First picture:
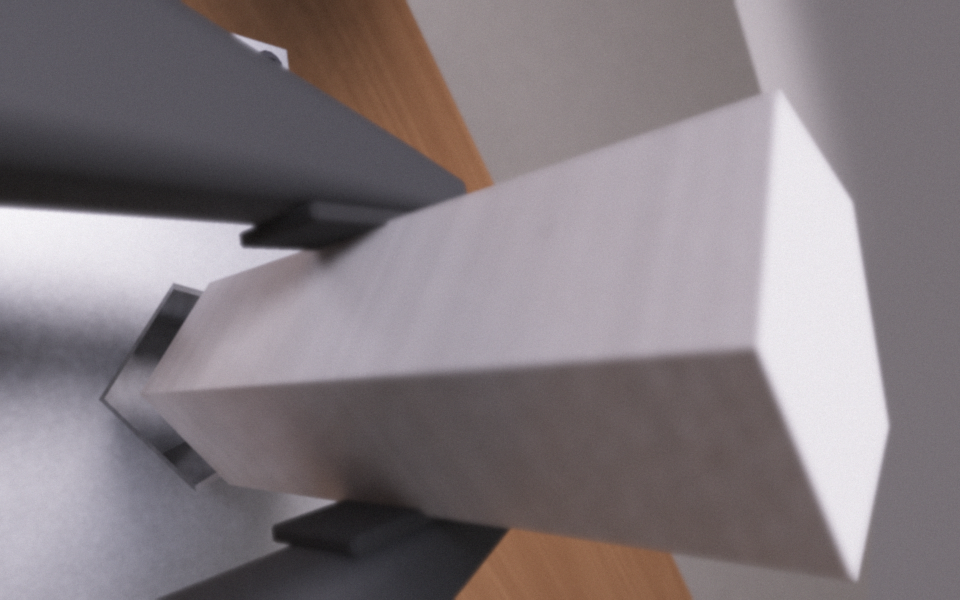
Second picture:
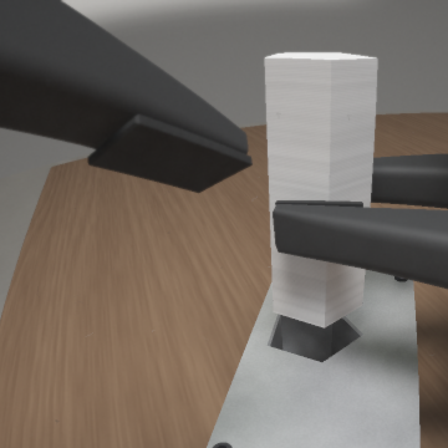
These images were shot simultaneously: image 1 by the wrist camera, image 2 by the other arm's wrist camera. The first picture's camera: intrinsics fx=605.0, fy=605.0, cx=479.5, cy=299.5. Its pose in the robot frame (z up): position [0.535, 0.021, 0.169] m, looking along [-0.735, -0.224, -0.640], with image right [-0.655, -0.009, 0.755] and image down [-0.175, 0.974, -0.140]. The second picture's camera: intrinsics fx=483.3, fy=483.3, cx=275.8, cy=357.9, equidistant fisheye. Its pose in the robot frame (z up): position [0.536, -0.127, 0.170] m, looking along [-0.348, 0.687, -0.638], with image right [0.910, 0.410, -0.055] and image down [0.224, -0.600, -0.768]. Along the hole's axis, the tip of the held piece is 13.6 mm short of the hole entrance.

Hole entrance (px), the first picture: (217, 381)
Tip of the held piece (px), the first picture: (250, 378)
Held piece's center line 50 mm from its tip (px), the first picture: (468, 357)
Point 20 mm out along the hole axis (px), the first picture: (277, 374)
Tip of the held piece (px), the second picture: (315, 300)
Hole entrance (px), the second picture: (313, 330)
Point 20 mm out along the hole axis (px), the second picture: (312, 285)
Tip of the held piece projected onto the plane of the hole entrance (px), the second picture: (316, 330)
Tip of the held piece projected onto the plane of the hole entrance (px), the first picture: (211, 382)
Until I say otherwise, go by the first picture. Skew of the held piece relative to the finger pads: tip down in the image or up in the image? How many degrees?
Up, 1°
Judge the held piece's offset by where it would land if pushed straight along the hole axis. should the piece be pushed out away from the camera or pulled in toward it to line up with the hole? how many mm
pushed out away from the camera, 1.1 mm
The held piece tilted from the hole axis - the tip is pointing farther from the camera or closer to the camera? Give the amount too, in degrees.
Farther, 2°
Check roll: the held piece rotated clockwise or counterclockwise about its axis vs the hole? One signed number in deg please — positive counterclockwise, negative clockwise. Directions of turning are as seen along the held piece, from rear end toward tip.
-1
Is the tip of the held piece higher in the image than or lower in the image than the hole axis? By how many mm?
Lower, 0.1 mm
